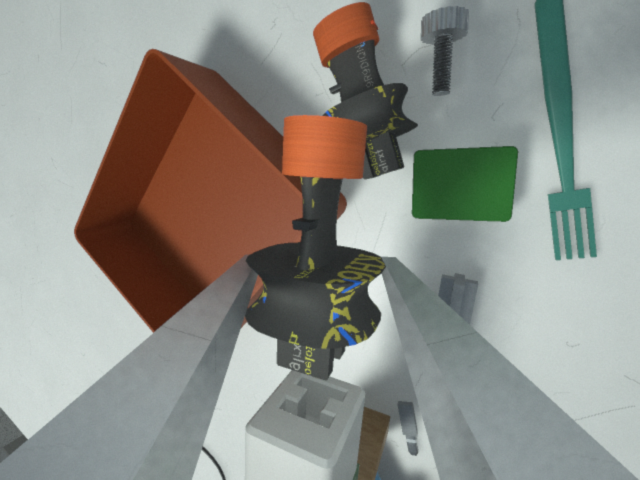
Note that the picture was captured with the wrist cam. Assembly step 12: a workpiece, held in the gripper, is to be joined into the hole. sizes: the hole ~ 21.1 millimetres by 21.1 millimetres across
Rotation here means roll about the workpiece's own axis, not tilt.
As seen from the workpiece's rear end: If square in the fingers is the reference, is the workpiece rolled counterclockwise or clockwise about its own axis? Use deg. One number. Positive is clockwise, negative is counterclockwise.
22
